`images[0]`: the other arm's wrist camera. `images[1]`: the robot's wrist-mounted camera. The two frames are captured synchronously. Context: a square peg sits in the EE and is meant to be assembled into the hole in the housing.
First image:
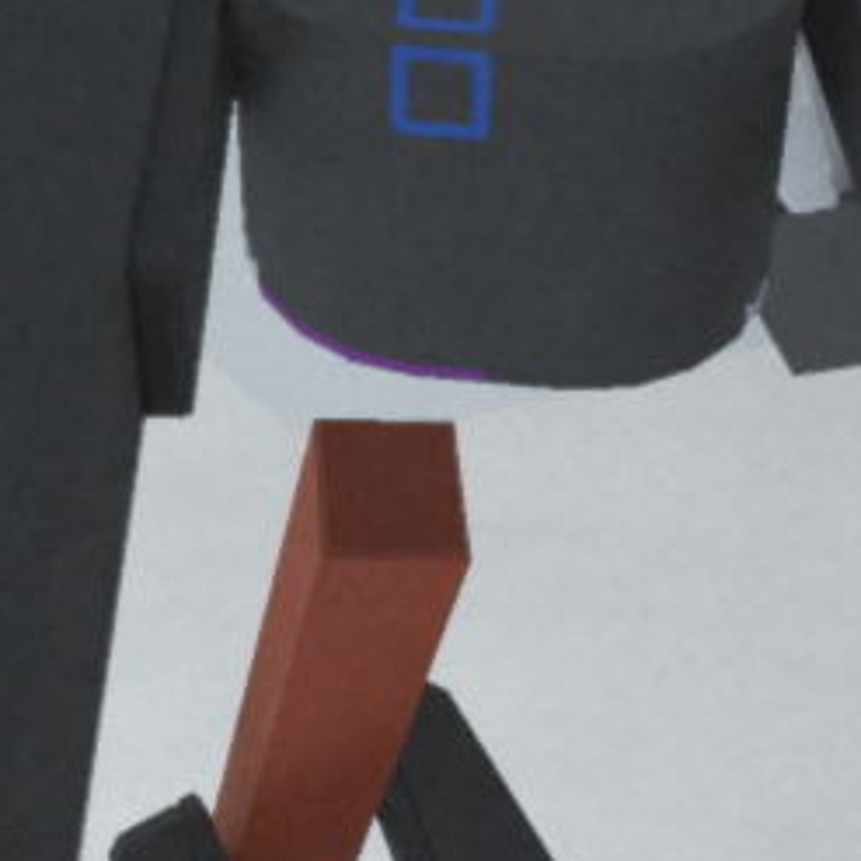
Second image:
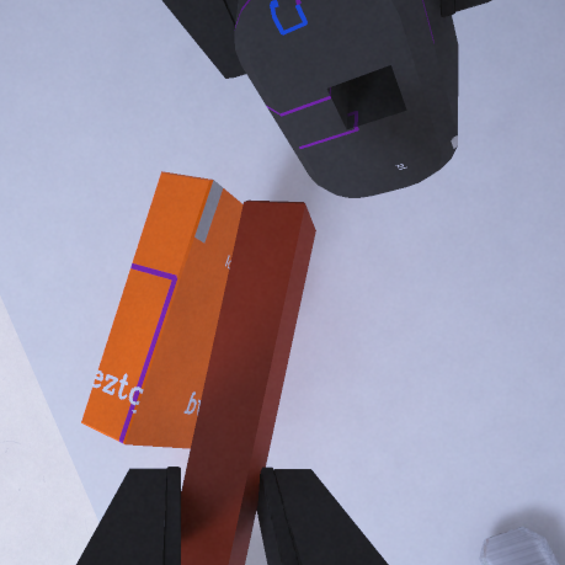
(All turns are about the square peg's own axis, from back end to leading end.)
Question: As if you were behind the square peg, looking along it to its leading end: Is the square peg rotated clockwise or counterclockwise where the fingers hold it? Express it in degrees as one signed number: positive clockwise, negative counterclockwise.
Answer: -22

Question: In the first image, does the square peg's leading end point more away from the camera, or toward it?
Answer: Toward
